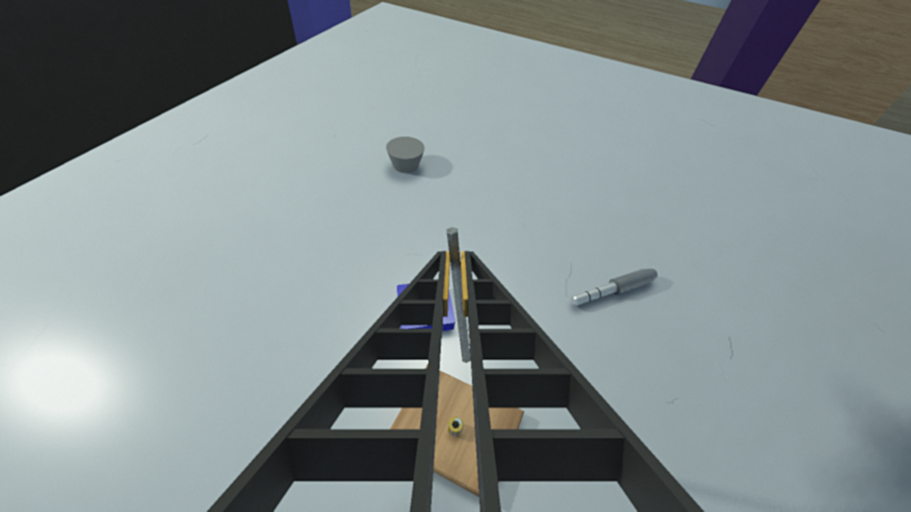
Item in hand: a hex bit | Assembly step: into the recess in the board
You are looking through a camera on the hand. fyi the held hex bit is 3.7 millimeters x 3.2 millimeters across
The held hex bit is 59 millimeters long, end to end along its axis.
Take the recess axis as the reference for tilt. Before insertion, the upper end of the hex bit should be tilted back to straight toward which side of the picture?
Right
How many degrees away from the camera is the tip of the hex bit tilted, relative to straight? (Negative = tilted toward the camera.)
-9°
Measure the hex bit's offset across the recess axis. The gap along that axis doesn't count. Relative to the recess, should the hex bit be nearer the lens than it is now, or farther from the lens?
Nearer
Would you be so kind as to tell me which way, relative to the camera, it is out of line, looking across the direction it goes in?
Away from the camera
